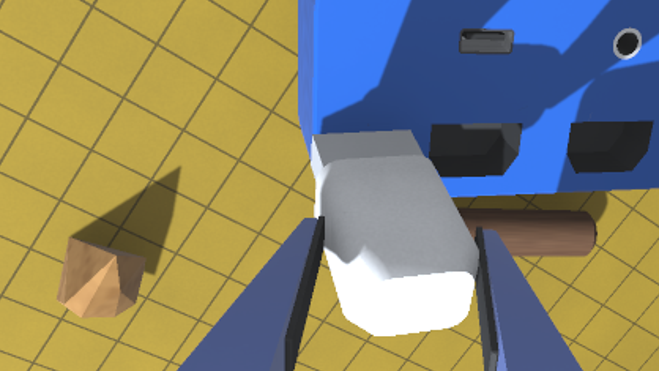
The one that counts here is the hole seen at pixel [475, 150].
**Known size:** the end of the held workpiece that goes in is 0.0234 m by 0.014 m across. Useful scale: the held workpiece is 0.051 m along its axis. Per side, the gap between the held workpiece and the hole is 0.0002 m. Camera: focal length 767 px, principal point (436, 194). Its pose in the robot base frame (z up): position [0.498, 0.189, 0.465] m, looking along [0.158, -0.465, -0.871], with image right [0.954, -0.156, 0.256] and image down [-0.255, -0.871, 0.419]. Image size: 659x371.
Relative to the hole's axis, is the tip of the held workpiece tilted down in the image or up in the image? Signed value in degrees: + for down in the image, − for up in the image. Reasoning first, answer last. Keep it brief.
Tip at (359, 156)
50 mm back along its center line: (419, 301)
If it were straight, that would be at (406, 260)
The difference has a component of 45.8 px down in the image
At about 4.62 px/mm, that's 45.8 / 4.62 = 9.9 mm
Its tail end leans asin(9.9 / 50) = 11° that way, so its tip points up in the image
Final answer: -11

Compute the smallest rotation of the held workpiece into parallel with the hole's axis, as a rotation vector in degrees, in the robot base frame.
[-12, -1, 0]

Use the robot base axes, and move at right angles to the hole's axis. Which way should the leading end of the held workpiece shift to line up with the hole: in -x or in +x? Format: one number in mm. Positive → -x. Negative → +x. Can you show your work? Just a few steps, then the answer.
Move right ≈ 29.4 mm, along [0.99, -0.16, 0.00]
Move down in the image ≈ 2.3 mm, along [-0.16, -0.99, 0.00]
x: 29.4 × 0.99 + 2.3 × -0.16 = 28.7 mm
Final answer: -28.7

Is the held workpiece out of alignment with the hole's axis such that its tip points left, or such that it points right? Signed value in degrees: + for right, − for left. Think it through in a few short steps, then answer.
Tip at (359, 156)
50 mm back along its center line: (419, 301)
If it were straight, that would be at (406, 260)
The difference has a component of 14.1 px right
At about 5.32 px/mm, that's 14.1 / 5.32 = 2.7 mm
Its tail end leans asin(2.7 / 50) = 3° that way, so its tip points left
Final answer: -3

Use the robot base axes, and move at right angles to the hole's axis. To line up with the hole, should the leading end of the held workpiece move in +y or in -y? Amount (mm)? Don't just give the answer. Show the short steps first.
Move right ≈ 29.4 mm, along [0.99, -0.16, 0.00]
Move down in the image ≈ 2.3 mm, along [-0.16, -0.99, 0.00]
y: 29.4 × -0.16 + 2.3 × -0.99 = -7.0 mm
Final answer: -y, 7.0 mm

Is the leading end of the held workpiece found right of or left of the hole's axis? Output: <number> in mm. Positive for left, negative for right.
+29.4

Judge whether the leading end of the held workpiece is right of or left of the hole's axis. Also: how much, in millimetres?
Left, 29.4 mm

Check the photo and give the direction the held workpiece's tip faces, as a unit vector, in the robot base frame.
[-0.02, 0.20, -0.98]

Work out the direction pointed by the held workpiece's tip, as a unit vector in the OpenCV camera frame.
[-0.30, -0.58, 0.75]

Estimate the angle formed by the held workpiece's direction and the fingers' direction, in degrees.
21°

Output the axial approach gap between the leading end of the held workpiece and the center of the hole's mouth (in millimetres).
2.0 mm

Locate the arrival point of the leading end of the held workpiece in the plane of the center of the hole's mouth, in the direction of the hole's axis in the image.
(358, 153)
